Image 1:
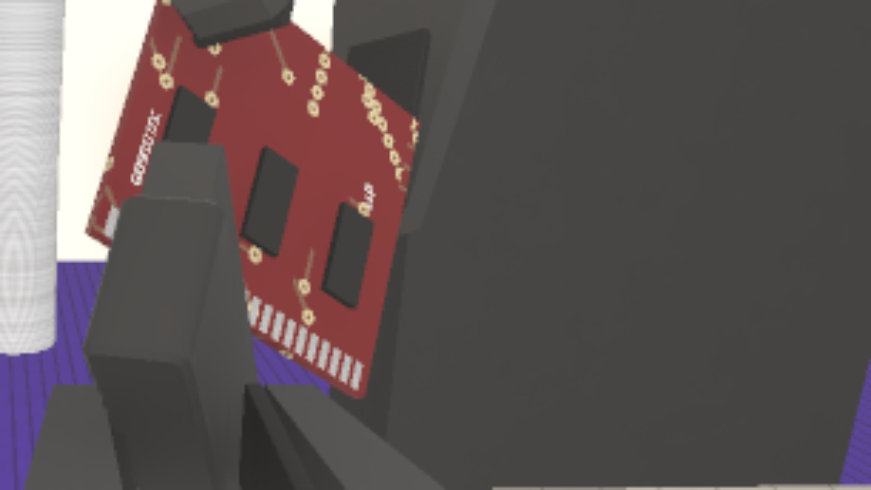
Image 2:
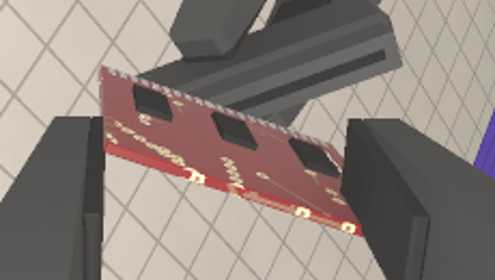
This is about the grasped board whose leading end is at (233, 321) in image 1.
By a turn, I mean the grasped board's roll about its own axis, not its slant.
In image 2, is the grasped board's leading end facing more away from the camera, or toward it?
away

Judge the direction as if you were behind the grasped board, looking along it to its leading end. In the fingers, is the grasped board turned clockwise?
yes

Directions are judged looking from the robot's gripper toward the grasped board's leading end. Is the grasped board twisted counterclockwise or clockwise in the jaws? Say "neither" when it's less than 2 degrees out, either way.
clockwise
